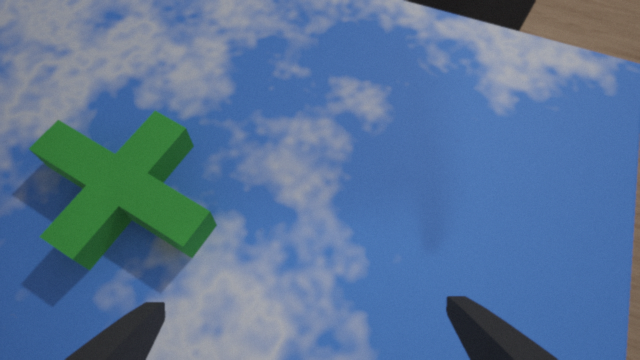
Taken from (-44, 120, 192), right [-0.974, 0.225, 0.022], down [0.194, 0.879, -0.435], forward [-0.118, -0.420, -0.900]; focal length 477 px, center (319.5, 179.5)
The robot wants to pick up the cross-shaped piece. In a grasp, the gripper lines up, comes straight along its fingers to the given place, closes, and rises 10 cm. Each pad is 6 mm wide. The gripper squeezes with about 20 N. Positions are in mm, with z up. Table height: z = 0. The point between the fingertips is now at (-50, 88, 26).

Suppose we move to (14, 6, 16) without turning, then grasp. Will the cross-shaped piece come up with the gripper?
No.

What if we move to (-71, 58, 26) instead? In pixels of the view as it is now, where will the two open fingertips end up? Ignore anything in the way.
(215, 214) and (471, 211)

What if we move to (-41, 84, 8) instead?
(152, 313) and (407, 308)

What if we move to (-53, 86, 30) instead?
(171, 297) and (455, 292)

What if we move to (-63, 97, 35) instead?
(200, 321) and (498, 315)

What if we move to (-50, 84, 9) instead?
(176, 305) and (430, 300)

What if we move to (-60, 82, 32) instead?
(189, 281) and (472, 276)
